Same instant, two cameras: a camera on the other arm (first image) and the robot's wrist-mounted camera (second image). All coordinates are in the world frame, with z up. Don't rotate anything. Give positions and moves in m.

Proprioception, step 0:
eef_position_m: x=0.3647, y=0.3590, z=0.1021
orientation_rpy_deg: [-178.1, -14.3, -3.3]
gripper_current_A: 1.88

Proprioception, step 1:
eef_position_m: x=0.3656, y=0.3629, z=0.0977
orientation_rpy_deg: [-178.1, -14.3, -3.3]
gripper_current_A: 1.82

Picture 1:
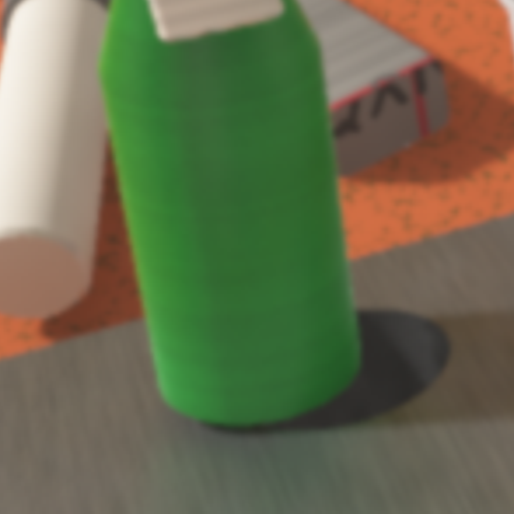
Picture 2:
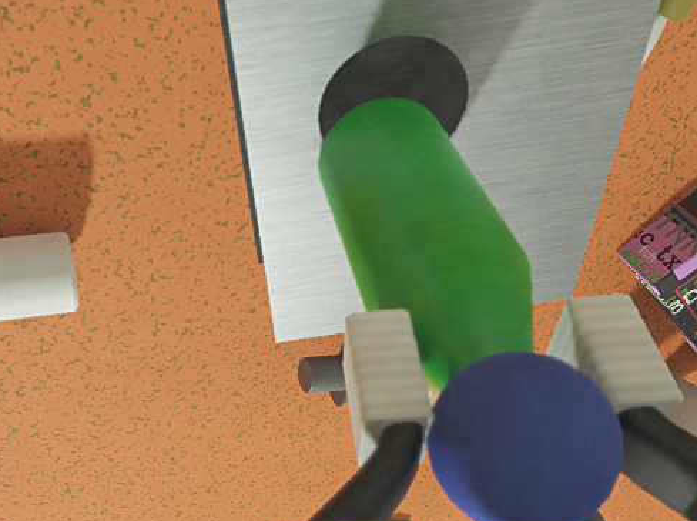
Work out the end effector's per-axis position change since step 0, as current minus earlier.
x=0.0009, y=0.0039, z=-0.0044
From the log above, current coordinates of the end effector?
x=0.3656, y=0.3629, z=0.0977
